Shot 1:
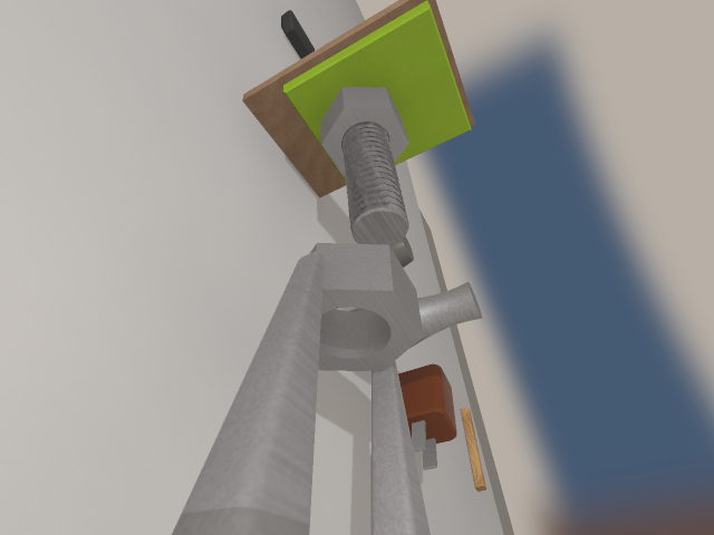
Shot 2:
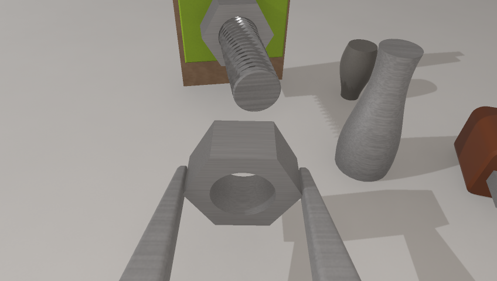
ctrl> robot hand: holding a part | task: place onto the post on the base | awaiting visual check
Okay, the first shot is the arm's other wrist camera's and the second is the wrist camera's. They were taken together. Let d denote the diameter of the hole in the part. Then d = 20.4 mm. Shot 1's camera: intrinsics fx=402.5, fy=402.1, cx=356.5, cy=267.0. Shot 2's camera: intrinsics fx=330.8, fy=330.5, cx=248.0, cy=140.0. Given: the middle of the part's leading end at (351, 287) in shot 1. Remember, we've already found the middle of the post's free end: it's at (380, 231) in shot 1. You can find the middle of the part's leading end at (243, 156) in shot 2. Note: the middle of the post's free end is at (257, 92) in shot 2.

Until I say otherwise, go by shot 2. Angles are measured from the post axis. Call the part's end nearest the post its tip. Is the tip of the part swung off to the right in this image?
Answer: Yes.
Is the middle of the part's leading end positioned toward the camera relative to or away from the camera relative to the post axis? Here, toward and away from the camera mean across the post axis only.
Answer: away
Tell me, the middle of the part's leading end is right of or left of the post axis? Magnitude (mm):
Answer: 11.2 mm left
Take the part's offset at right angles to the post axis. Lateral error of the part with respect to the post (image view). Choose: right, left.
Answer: Left
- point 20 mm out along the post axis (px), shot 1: (388, 277)
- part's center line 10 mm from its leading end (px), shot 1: (351, 313)
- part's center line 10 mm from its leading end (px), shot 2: (243, 178)
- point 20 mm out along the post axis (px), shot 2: (268, 124)
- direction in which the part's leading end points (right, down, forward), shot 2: [0.00, -0.67, 0.75]
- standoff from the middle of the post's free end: 26.5 mm
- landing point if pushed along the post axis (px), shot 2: (233, 111)
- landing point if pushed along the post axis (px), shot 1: (345, 222)
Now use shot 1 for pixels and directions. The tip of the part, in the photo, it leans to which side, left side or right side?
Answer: right
